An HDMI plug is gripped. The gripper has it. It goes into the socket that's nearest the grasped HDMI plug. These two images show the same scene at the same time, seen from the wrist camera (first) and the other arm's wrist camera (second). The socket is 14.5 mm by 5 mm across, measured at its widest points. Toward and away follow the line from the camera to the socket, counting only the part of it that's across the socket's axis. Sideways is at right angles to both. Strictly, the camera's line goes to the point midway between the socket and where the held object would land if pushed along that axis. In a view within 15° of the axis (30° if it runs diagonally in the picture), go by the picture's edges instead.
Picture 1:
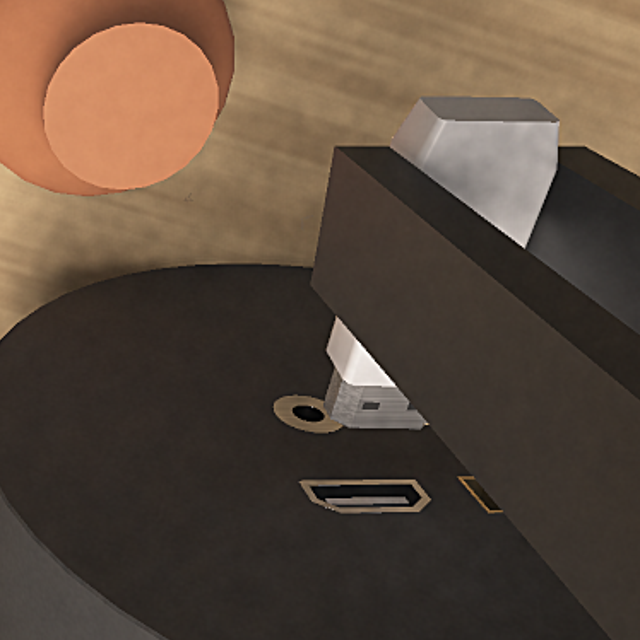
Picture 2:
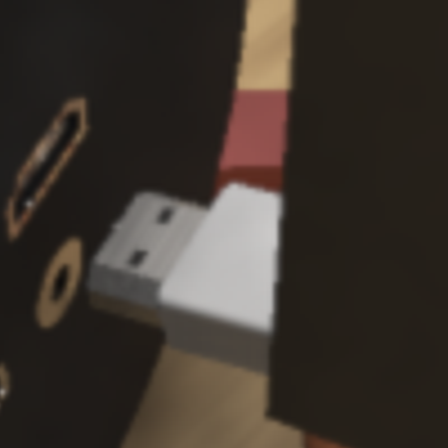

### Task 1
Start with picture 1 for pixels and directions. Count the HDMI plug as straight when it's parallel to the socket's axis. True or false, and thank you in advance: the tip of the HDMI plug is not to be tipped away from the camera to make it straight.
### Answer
True
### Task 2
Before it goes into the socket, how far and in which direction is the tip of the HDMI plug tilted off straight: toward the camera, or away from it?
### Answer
7° away from the camera
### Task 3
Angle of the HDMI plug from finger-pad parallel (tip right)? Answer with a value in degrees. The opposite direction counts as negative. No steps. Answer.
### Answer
-1
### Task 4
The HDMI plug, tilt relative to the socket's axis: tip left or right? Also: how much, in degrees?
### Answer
left, 5 degrees
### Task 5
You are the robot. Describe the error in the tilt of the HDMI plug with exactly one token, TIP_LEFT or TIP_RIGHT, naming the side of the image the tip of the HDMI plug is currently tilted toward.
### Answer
TIP_LEFT
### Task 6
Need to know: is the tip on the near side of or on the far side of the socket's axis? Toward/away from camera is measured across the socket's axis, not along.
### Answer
far side
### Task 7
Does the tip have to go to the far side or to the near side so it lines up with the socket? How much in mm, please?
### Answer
near side, 6 mm
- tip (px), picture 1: (378, 418)
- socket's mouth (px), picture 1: (367, 496)
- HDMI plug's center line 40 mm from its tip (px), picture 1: (465, 172)
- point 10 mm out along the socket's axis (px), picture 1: (380, 435)
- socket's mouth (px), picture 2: (46, 160)
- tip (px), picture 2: (117, 242)
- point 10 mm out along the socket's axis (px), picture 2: (136, 193)
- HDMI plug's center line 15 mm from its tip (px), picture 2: (251, 278)
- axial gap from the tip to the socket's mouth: 9 mm
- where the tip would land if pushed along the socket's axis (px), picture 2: (39, 213)
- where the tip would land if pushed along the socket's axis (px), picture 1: (367, 471)
